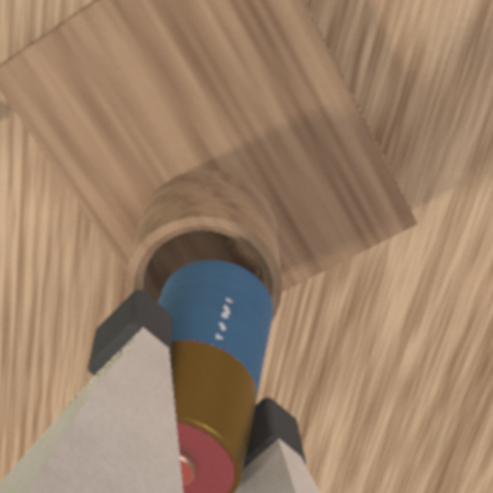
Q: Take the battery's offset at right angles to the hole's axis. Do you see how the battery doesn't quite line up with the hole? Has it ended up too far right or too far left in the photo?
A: It's ended up too far right.

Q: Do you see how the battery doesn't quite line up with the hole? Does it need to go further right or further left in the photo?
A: It needs to go further left.

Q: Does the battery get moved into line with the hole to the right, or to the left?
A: left

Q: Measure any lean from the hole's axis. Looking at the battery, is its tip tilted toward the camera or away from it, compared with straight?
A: toward

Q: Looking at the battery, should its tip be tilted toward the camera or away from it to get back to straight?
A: away

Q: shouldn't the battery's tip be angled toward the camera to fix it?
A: no

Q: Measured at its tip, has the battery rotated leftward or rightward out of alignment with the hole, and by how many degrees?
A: Rightward, 8°

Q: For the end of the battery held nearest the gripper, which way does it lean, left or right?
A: left

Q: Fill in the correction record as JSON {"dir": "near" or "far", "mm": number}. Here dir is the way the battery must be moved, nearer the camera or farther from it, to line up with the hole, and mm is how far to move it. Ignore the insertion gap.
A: {"dir": "near", "mm": 2.7}

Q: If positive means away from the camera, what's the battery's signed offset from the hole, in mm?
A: +2.7 mm
